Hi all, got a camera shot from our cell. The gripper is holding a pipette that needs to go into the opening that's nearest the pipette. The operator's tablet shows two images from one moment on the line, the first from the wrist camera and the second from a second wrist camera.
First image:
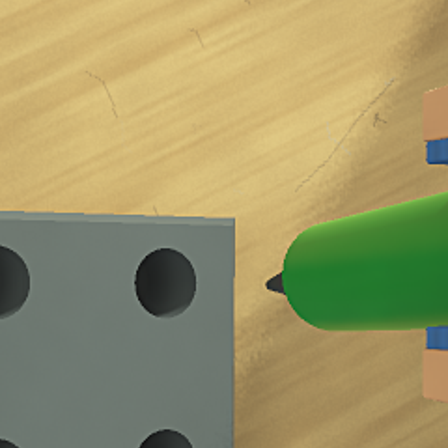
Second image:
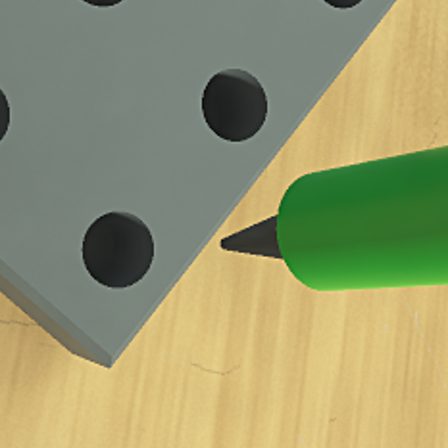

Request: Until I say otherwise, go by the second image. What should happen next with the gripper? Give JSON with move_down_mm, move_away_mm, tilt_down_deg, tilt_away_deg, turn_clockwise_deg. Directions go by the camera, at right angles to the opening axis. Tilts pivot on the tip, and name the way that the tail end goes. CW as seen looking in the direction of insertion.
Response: {"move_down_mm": 2.6, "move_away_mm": -1.7, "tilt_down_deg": 7, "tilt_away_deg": -9, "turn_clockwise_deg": 0}
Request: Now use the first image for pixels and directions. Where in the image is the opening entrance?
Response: (166, 283)
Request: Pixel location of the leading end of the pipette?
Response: (270, 284)
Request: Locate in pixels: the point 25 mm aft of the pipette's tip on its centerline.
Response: (337, 275)
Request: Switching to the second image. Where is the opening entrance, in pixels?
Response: (118, 249)
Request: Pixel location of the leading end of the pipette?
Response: (224, 244)
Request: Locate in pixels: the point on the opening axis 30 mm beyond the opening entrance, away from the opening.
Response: (179, 255)
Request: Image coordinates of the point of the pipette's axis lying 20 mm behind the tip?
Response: (305, 233)
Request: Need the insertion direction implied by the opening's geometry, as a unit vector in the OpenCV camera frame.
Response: [-0.37, 0.01, 0.93]
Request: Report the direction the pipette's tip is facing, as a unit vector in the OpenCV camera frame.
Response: [-0.52, 0.11, 0.85]
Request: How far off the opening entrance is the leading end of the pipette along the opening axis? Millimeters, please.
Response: 43.9 mm
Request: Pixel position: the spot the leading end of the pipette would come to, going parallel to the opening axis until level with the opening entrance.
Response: (126, 237)
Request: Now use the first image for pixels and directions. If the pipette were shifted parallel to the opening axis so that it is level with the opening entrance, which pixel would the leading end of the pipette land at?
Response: (154, 284)
